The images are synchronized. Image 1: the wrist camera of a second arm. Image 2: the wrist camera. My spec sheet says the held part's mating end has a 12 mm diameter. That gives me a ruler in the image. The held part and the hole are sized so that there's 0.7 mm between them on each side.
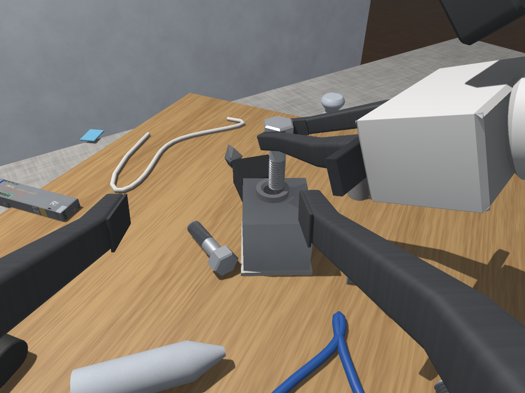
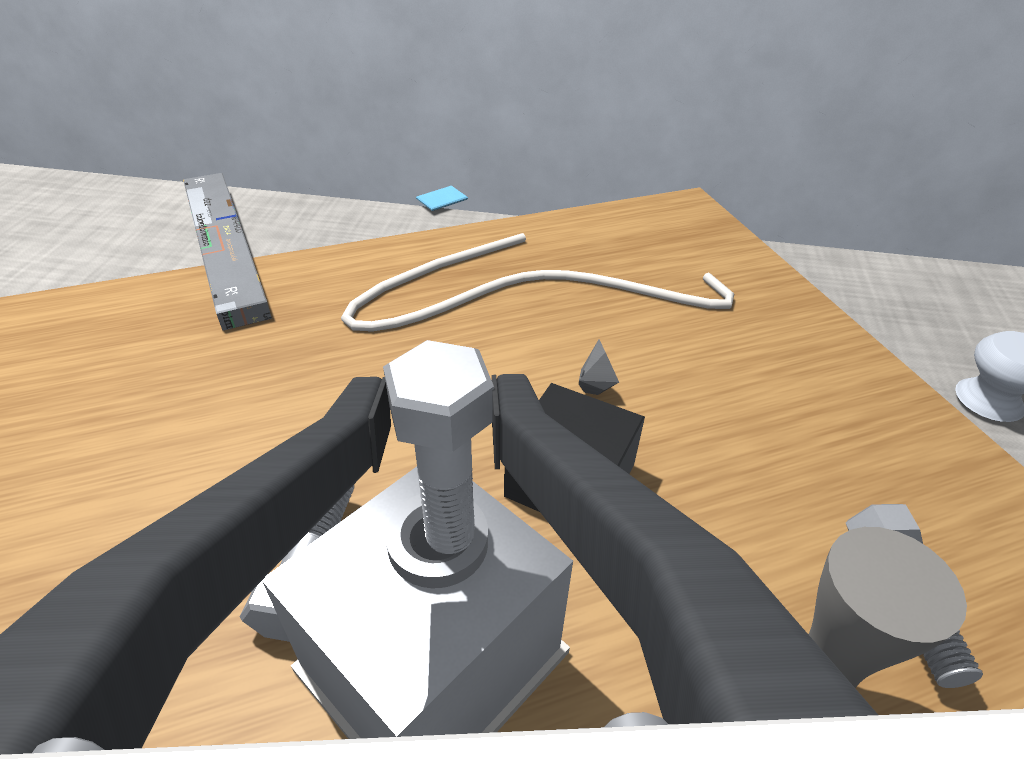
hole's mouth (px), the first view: (272, 187)
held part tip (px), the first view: (276, 186)
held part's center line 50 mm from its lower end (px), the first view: (278, 125)
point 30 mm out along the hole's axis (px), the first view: (273, 152)
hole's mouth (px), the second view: (437, 531)
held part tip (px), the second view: (450, 533)
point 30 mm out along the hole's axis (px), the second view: (428, 448)
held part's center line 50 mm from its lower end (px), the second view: (438, 381)
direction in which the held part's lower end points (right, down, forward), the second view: [-0.02, 0.73, 0.69]
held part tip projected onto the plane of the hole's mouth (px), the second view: (450, 534)
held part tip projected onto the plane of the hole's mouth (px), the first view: (276, 186)

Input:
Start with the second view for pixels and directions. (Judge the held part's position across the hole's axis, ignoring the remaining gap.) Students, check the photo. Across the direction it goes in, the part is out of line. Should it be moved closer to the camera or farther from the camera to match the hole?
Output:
Farther

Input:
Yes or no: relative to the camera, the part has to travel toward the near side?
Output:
No

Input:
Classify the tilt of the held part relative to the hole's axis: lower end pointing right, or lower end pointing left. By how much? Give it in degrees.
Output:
0°
